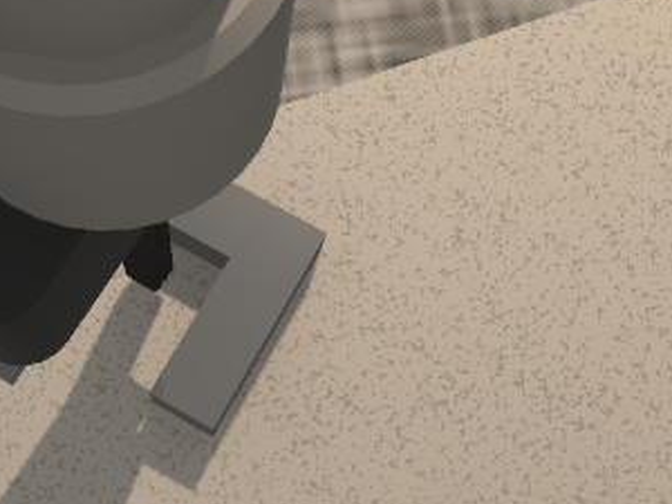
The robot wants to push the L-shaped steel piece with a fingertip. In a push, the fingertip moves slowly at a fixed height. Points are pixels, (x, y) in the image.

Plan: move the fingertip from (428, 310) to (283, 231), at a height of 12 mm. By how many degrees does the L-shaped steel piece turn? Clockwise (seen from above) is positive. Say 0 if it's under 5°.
-21

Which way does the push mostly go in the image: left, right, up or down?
left
